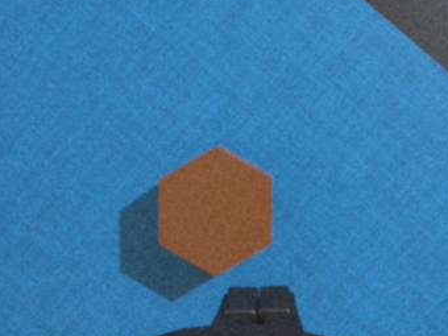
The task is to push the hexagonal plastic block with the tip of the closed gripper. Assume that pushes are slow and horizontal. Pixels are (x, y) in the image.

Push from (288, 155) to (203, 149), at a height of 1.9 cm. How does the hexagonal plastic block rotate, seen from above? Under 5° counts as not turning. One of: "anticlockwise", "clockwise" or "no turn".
anticlockwise
